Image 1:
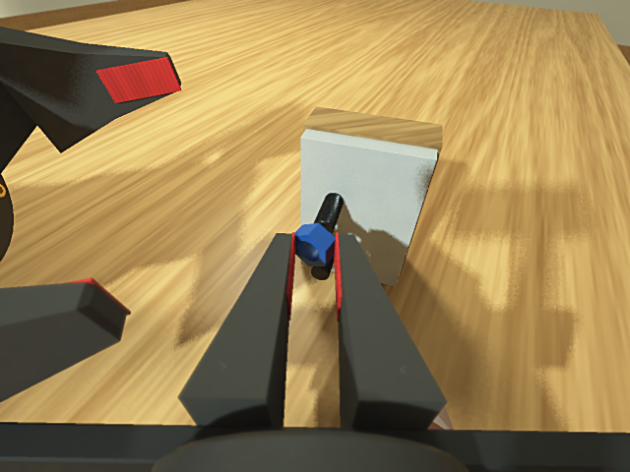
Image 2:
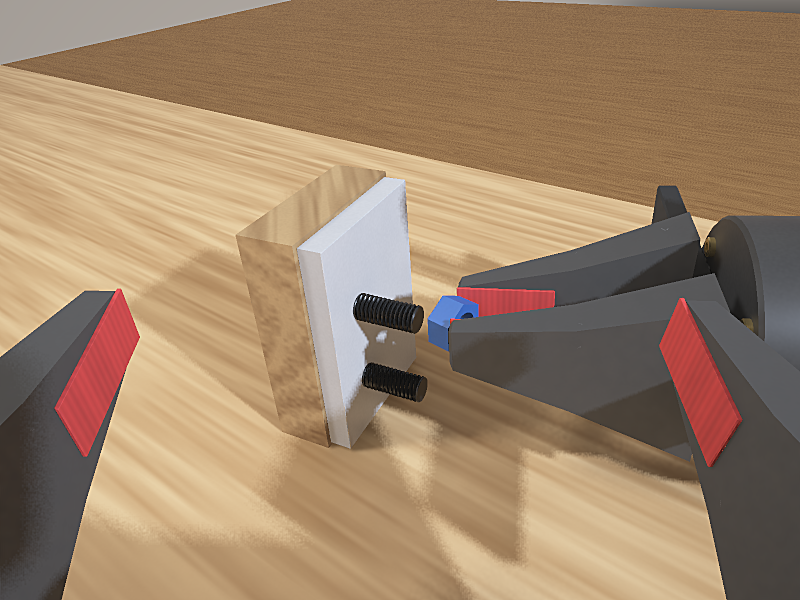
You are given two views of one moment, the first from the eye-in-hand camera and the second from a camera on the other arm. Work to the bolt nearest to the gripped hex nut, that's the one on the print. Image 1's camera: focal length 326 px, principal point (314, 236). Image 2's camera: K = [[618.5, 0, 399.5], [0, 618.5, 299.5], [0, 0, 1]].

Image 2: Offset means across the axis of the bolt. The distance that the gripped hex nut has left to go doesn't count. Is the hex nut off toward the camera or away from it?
toward

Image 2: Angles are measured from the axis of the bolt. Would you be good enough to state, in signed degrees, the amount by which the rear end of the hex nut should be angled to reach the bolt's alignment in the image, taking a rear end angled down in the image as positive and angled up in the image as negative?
-10.4°

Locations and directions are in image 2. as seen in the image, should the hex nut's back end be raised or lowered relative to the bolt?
it should be raised.

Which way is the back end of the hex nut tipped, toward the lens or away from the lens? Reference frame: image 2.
Toward the lens

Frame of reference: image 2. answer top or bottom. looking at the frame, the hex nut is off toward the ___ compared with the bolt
top
